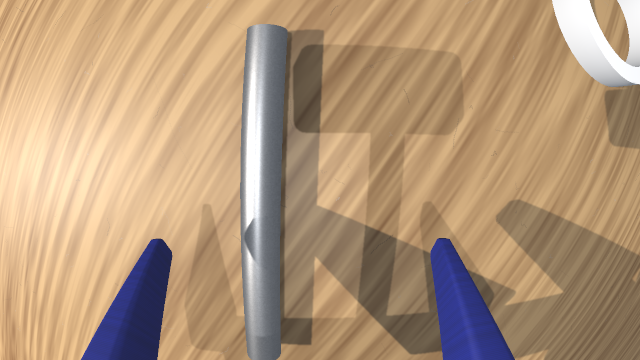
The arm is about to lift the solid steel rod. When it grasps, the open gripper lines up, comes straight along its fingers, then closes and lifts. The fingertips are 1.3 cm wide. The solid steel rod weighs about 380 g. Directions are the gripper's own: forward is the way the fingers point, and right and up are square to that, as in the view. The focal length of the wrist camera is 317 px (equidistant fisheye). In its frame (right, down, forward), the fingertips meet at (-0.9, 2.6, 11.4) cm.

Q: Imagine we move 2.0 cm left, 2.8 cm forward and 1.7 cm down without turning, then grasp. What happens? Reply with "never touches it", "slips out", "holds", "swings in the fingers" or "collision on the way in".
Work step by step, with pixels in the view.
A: Open fingertips: (161, 213) and (370, 214)
Their height above the table: 1.2 cm
Way in: clear.
The fingers overlap it by 1.5 cm from their tips.
Width at the pads: 1.8 cm
Once gripped, the pads press on it about 5° from head-on.
Weight: about 380 g
Center of mass: (260, 208)
The pads can hold that.
Answer: holds
